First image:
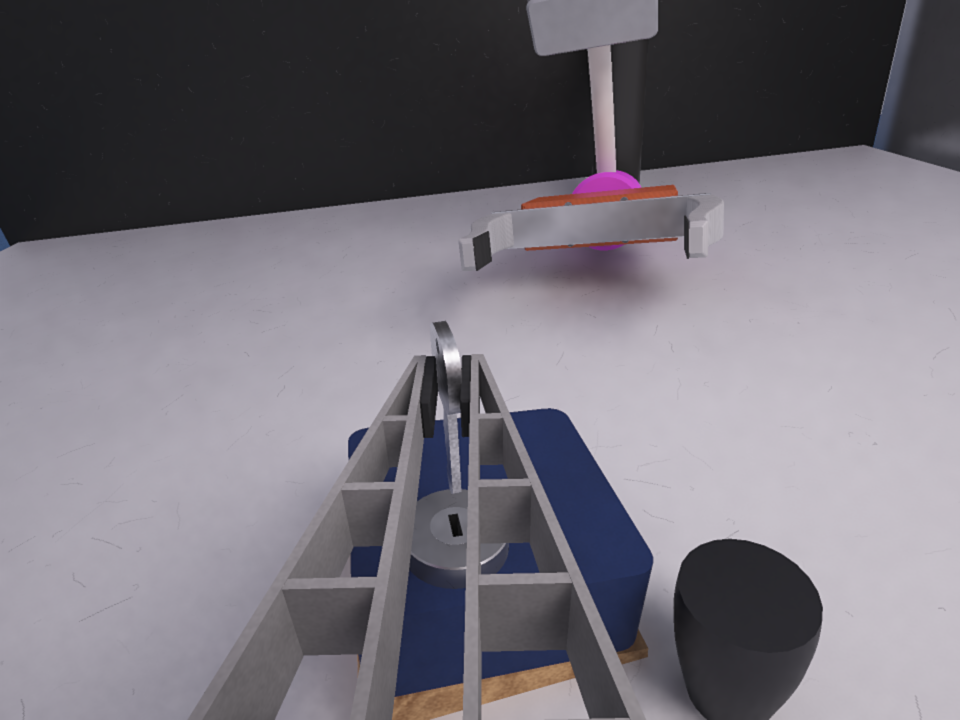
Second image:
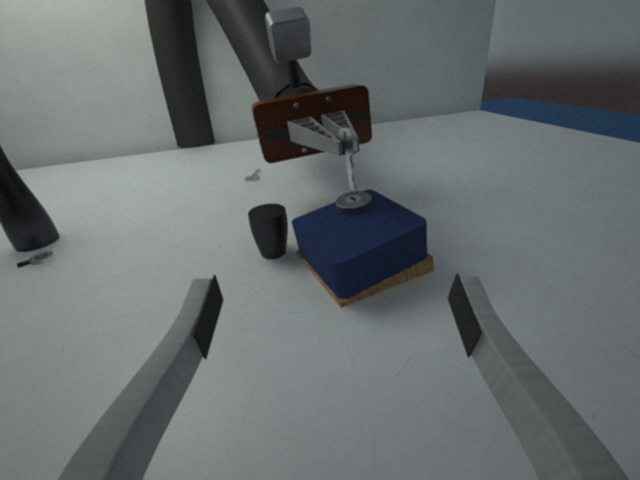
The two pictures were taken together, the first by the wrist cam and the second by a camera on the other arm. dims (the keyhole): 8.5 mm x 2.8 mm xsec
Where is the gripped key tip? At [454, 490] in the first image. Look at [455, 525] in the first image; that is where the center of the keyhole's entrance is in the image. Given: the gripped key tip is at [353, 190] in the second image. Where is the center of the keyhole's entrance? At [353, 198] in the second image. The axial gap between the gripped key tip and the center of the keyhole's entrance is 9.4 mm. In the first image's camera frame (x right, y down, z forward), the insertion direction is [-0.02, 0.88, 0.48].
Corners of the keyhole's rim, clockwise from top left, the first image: [447, 514], [457, 513], [463, 535], [452, 537]
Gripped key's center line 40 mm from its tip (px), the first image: [445, 366]
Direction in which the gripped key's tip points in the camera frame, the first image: [0.02, 0.85, 0.52]
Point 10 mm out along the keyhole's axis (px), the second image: [351, 188]
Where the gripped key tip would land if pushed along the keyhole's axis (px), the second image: [354, 200]
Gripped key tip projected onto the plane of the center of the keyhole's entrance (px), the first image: [454, 516]
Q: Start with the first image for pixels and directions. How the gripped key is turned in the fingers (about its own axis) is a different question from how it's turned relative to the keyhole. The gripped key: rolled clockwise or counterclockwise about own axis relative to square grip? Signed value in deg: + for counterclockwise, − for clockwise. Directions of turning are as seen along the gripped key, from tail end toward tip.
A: 15
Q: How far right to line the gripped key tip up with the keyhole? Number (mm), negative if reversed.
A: 0.2
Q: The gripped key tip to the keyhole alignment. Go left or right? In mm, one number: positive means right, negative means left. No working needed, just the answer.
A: 0.2
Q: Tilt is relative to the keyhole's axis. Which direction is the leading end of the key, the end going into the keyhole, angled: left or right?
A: right
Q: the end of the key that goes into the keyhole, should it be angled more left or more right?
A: left
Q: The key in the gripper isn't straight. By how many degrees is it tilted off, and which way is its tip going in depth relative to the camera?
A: 3°, tip away from the camera
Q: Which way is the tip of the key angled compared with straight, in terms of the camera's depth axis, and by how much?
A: Away from the camera, 3°
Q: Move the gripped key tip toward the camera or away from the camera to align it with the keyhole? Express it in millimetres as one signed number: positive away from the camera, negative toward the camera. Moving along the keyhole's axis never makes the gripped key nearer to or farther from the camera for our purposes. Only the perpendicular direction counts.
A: -3.4
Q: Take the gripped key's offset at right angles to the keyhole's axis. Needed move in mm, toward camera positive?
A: 3.4 mm
